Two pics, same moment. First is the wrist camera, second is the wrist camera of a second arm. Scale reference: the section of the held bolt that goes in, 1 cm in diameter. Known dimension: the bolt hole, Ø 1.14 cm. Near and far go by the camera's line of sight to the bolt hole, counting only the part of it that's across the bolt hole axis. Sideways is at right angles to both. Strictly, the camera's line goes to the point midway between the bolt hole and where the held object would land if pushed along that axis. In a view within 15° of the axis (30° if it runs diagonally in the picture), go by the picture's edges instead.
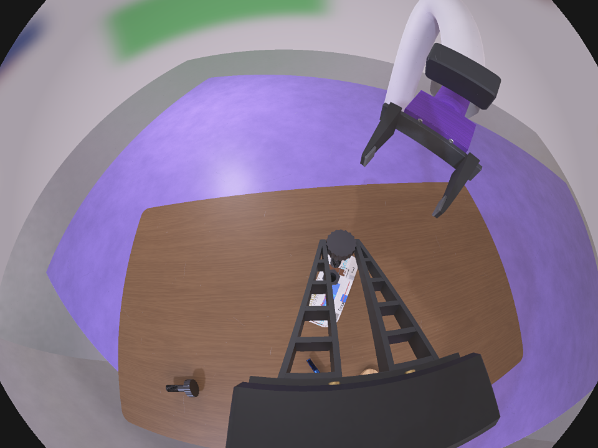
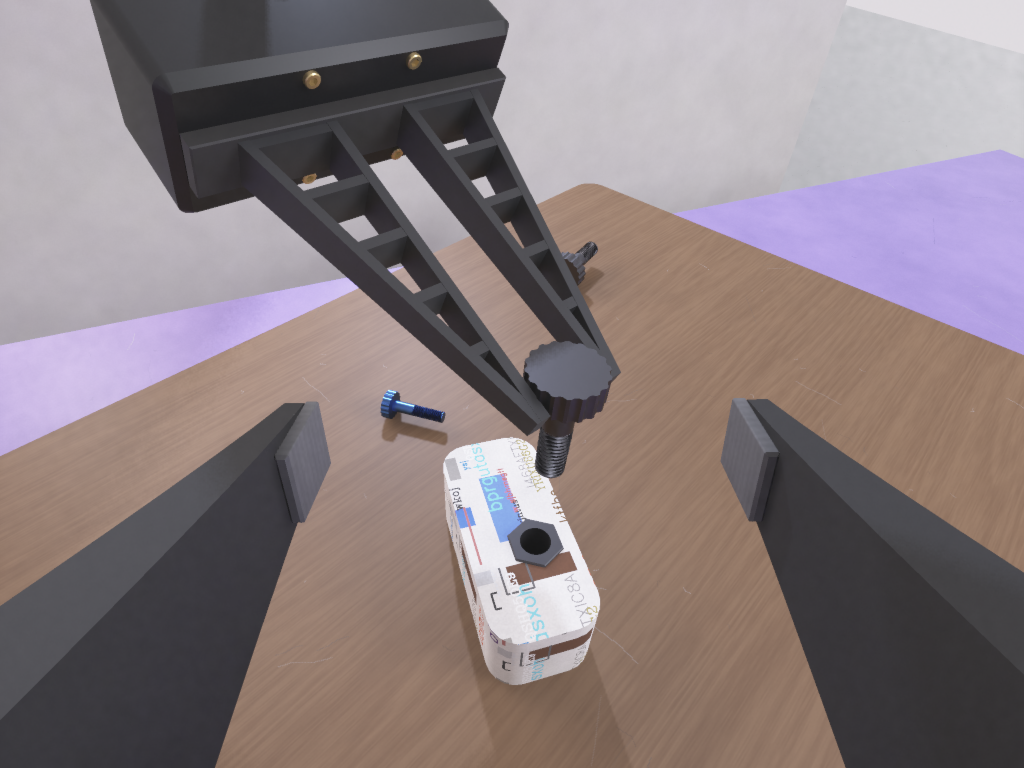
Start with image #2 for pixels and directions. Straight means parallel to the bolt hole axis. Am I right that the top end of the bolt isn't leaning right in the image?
No
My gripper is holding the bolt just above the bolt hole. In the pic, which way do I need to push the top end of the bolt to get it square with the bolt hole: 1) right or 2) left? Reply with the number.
2
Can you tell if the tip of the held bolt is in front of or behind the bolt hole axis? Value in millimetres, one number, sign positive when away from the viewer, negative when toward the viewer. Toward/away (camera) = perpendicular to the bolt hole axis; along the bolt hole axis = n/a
0
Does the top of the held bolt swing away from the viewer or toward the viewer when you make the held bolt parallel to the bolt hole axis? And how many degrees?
1° away
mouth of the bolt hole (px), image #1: [331, 277]
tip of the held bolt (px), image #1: [335, 263]
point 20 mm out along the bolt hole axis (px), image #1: [333, 271]
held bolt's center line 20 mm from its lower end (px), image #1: [337, 254]
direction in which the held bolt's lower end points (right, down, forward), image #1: [0.04, 0.55, 0.83]
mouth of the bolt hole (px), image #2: [535, 541]
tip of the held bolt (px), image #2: [549, 466]
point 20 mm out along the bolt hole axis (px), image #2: [539, 508]
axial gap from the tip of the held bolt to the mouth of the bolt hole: 42 mm
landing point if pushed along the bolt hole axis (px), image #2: [539, 540]
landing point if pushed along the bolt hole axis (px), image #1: [330, 276]
